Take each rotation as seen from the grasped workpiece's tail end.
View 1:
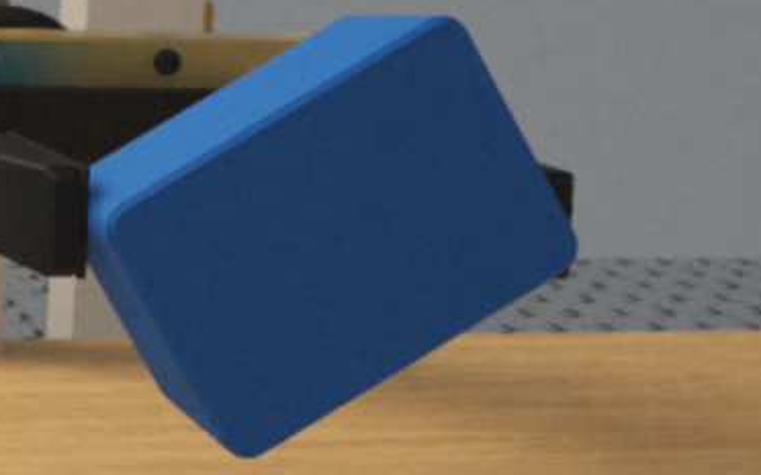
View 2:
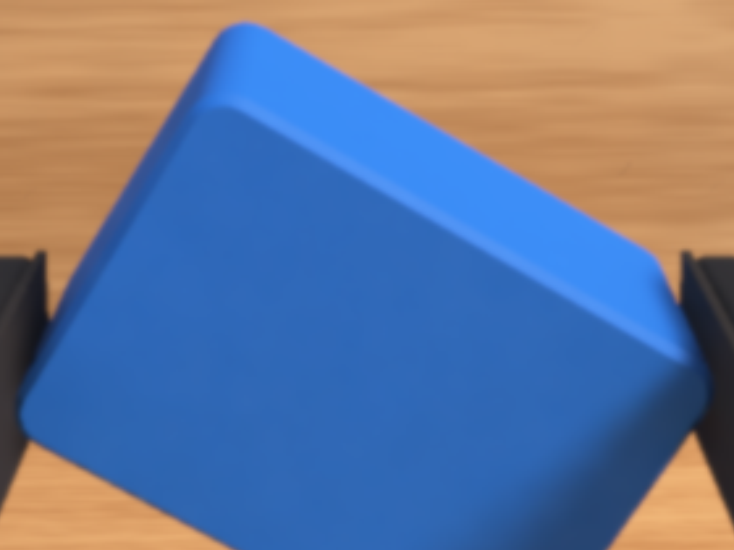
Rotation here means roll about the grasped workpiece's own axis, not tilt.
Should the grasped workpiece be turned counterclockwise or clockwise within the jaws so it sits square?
Counterclockwise
